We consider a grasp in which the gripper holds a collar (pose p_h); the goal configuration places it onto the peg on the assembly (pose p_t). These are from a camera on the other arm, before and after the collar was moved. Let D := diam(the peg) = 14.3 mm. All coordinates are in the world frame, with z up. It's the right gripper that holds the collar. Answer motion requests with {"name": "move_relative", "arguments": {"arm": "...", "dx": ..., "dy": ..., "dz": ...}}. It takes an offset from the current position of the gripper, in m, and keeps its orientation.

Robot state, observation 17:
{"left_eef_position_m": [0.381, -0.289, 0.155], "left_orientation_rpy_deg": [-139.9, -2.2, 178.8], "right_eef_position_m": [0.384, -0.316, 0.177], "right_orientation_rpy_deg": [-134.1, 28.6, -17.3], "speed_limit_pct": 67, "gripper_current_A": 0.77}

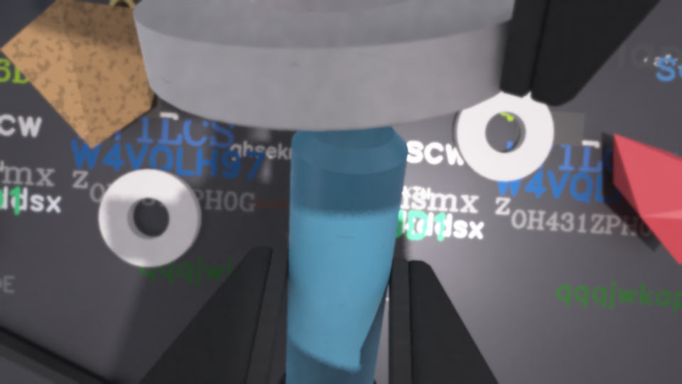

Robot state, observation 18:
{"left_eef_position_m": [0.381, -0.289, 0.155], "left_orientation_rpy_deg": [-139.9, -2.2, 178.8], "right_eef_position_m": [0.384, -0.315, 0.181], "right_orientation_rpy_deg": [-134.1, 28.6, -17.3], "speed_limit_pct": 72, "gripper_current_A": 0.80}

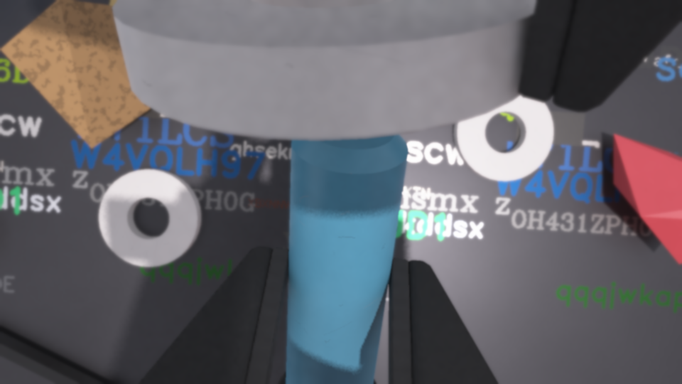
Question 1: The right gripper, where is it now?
[0.384, -0.315, 0.181]
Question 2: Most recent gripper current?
0.80 A
